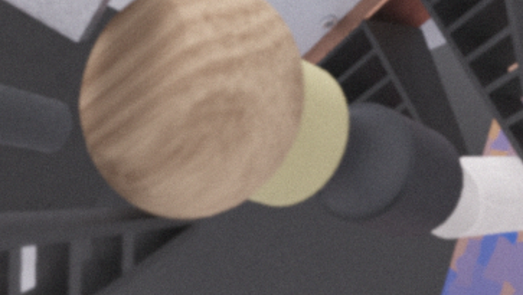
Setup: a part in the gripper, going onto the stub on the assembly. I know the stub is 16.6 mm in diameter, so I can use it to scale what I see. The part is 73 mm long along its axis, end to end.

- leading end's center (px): [408, 180]
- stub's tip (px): [444, 198]
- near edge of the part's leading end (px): [464, 179]
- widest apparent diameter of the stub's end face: 81 px
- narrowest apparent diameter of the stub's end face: 67 px
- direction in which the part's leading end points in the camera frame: [0.76, 0.28, 0.58]
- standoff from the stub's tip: 10.3 mm
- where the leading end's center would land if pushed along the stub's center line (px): [442, 179]

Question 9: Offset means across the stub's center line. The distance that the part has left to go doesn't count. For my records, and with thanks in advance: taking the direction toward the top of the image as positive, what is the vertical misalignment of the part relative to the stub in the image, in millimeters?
+3.9 mm

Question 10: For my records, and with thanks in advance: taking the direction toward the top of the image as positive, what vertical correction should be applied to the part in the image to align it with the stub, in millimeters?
-3.9 mm

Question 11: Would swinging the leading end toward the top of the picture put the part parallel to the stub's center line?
yes

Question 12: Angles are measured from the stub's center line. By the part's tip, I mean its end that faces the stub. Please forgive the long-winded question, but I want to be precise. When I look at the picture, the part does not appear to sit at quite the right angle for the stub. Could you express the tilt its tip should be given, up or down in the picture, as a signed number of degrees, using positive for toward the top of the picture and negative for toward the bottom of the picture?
+12.8°

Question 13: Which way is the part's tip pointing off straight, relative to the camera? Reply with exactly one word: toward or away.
away

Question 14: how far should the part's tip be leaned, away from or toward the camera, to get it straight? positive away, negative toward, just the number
-12.3°
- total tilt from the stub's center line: 17.7°
